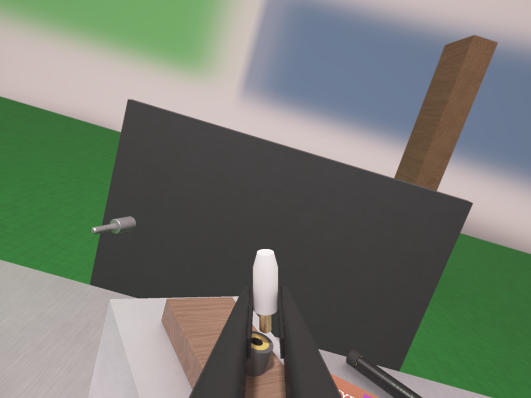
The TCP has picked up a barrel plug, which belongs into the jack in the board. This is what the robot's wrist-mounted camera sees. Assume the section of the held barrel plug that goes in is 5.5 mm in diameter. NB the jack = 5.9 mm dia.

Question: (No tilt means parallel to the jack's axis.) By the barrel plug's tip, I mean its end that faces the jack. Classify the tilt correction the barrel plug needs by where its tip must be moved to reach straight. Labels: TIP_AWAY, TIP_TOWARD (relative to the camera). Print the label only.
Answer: TIP_TOWARD
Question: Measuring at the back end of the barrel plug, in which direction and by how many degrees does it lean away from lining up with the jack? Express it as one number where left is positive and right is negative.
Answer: +16.1°
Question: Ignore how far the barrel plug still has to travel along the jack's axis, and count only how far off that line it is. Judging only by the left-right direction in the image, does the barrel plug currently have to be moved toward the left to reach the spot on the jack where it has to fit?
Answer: Yes
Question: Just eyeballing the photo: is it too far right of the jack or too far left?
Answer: It's too far right.
